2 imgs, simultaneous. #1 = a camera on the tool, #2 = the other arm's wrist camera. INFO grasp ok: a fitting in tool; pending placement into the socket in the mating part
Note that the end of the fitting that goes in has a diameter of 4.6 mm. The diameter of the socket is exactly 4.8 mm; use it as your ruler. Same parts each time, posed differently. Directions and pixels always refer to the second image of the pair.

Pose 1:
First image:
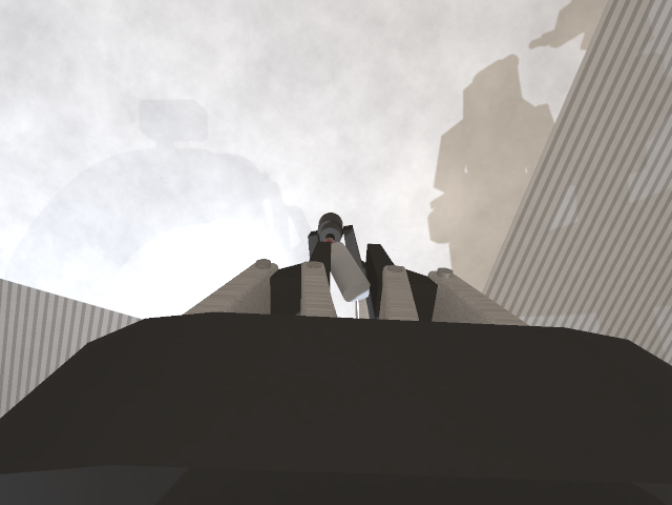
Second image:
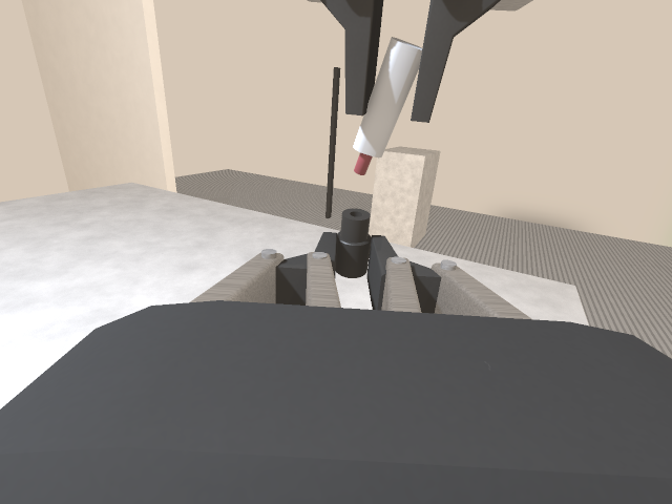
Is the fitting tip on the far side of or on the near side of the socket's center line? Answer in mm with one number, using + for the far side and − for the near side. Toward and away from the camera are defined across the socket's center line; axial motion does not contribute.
3
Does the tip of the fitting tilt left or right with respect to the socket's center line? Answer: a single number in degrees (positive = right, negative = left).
-14.4
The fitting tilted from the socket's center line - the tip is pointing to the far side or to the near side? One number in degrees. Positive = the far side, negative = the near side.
8.4
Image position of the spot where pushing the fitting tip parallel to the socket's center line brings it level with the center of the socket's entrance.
(355, 210)

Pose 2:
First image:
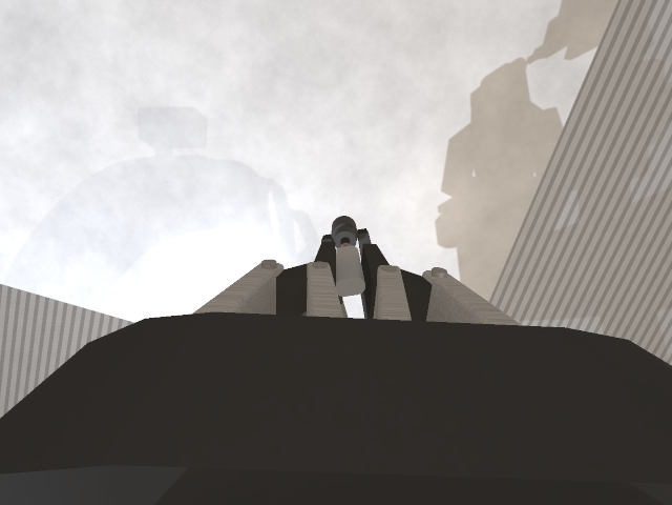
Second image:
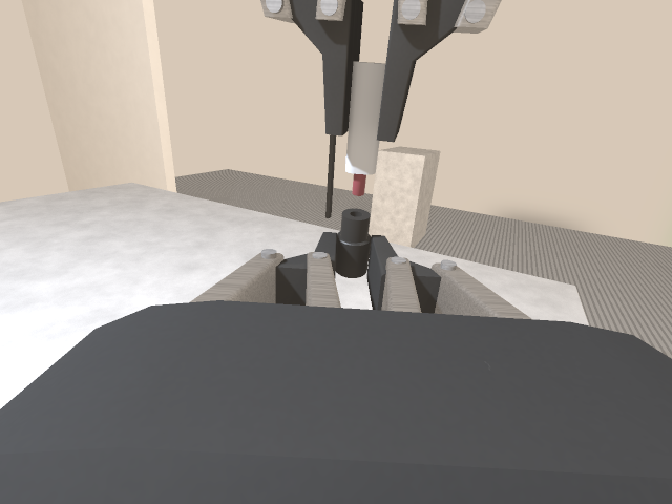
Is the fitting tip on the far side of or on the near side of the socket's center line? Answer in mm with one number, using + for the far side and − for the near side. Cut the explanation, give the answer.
0
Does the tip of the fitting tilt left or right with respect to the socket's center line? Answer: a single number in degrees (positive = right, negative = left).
0.0
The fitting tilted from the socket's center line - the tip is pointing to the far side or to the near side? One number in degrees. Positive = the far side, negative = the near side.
0.0
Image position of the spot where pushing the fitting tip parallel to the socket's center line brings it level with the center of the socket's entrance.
(356, 214)

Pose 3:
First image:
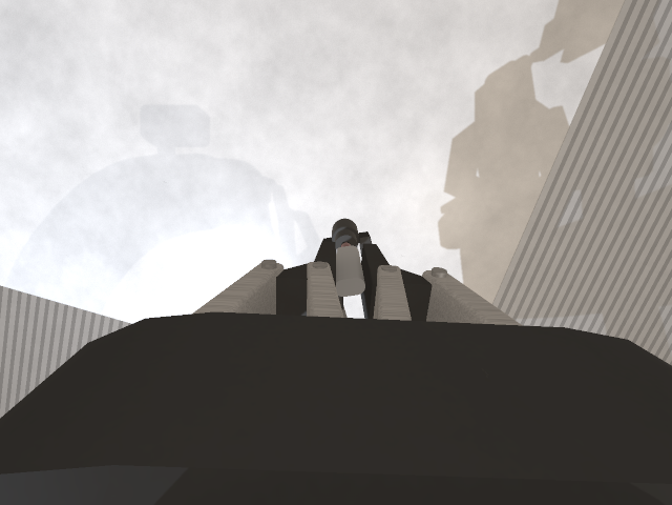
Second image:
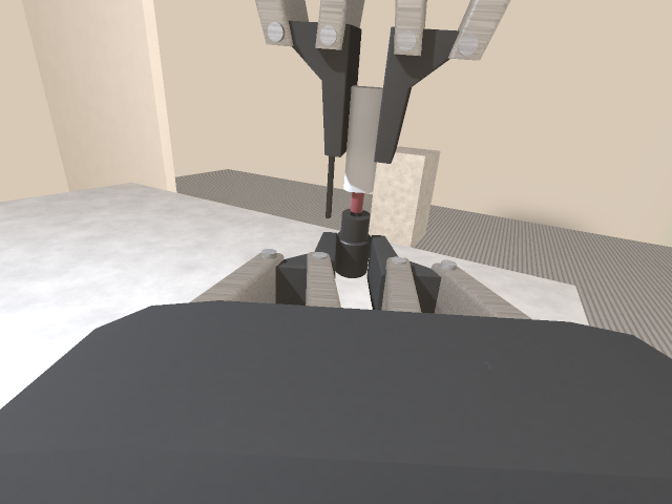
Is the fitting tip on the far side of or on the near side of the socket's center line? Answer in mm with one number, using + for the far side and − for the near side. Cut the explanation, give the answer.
0
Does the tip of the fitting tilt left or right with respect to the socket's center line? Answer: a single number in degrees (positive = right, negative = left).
0.0
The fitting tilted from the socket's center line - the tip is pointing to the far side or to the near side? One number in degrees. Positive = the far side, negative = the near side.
0.0
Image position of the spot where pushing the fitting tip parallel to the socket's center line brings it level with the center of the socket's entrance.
(356, 214)

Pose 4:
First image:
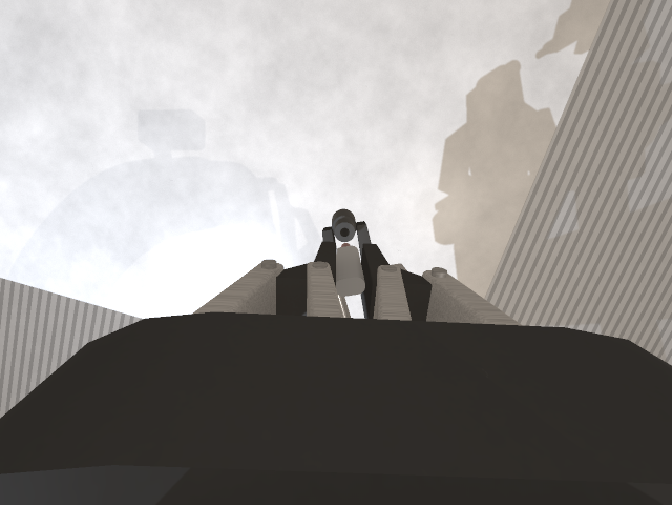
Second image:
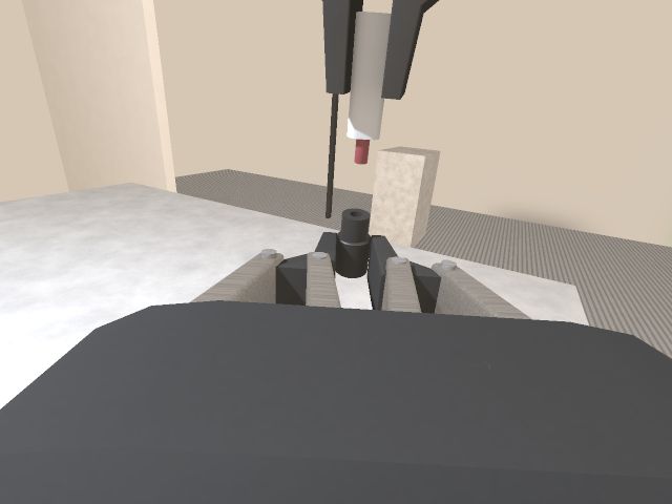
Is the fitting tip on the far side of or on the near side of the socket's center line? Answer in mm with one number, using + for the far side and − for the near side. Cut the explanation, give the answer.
-1
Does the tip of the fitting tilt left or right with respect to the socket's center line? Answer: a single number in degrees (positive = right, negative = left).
0.0
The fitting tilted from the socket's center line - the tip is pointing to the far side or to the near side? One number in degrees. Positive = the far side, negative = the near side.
0.0
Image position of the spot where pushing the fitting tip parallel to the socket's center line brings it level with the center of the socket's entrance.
(355, 215)
